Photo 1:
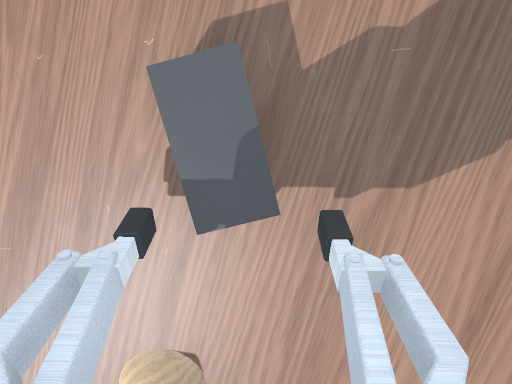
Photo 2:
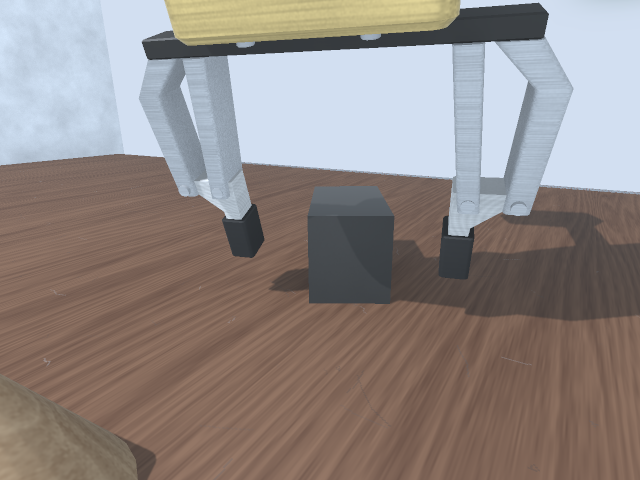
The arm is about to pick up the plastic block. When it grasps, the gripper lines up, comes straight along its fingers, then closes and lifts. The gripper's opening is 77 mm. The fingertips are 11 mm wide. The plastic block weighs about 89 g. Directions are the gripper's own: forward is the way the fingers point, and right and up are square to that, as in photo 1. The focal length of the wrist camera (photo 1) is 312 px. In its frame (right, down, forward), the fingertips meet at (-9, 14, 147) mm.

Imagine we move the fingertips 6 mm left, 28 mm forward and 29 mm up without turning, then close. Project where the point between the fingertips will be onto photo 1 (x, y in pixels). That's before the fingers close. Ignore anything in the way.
(226, 140)

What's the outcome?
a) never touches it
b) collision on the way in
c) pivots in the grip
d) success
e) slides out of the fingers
d
